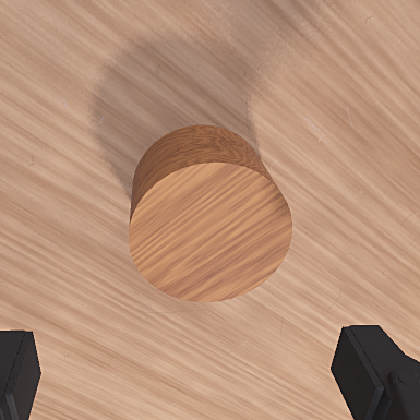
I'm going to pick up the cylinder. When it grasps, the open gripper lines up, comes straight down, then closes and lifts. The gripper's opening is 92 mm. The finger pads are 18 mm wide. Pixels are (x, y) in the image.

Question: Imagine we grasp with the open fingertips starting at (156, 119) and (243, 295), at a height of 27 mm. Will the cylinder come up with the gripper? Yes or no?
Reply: Yes
